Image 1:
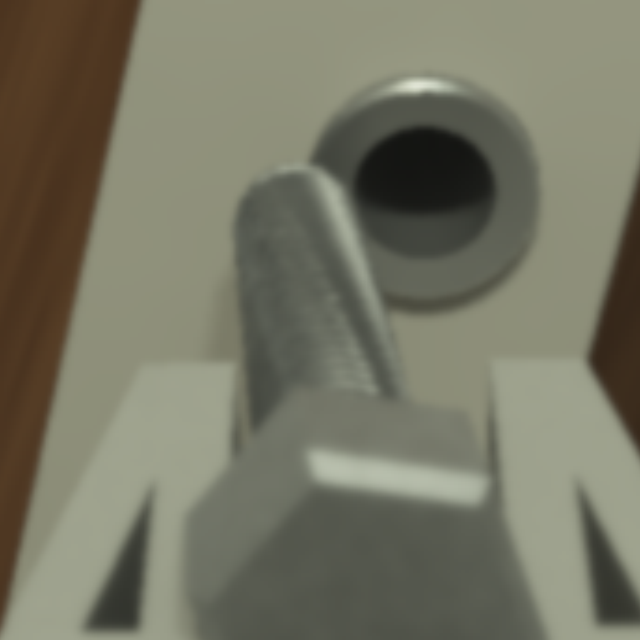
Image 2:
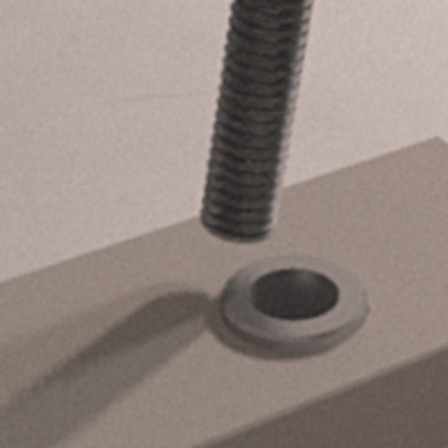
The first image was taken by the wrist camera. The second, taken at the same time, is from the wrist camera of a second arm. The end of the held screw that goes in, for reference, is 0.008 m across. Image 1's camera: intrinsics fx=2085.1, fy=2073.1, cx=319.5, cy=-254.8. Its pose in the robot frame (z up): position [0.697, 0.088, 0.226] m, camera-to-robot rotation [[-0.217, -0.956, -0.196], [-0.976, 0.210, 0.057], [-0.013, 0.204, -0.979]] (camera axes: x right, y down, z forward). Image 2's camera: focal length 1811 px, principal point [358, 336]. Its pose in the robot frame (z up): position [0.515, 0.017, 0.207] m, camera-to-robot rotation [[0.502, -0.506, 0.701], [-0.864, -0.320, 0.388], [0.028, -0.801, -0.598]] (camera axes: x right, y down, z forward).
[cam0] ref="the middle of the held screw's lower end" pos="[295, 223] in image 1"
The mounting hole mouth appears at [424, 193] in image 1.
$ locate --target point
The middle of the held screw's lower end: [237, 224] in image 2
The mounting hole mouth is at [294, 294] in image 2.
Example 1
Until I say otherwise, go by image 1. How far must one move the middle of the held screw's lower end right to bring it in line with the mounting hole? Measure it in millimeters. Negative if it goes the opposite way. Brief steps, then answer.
Tip at [295, 223], mounting hole at [424, 193]
Gap along the axis ≈ 4.6 mm
Pushed straight in, it lands at [297, 192]
Its miss has a component of 126.9 px left
Scale that way ≈ 15.6 px/mm
Offset = 126.9 / 15.6 = 8.1 mm
=> 8.1
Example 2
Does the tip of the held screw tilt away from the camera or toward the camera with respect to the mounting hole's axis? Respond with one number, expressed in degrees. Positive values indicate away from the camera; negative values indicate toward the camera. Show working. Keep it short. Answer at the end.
Tip at [295, 223]
30 mm back along its center line: [331, 418]
If it were straight, that would be at [280, 490]
The difference has a component of 68.3 px toward the camera
At about 18.93 px/mm, that's 68.3 / 18.93 = 3.6 mm
Its back end leans asin(3.6 / 30) = 7° that way, so its tip points away from the camera
=> 7
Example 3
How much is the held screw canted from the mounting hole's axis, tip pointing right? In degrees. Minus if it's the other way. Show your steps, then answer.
Tip at [295, 223]
30 mm back along its center line: [331, 418]
If it were straight, that would be at [280, 490]
The difference has a component of 52.9 px right
At about 20.92 px/mm, that's 52.9 / 20.92 = 2.5 mm
Its back end leans asin(2.5 / 30) = 5° that way, so its tip points left
=> -5
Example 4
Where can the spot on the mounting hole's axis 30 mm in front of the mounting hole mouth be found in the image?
[446, 440]
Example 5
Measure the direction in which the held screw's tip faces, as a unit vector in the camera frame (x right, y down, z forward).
[-0.07, -0.08, 0.99]
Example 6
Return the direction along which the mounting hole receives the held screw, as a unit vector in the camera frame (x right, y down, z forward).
[0.01, -0.20, 0.98]
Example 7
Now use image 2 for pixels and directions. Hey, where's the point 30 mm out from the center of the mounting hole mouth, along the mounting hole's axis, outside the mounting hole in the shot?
[296, 25]
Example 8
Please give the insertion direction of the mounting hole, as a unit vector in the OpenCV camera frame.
[-0.03, 0.80, 0.60]
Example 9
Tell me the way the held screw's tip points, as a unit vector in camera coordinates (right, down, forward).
[-0.17, 0.81, 0.56]
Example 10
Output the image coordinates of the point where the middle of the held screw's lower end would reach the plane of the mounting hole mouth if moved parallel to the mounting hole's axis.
[237, 261]
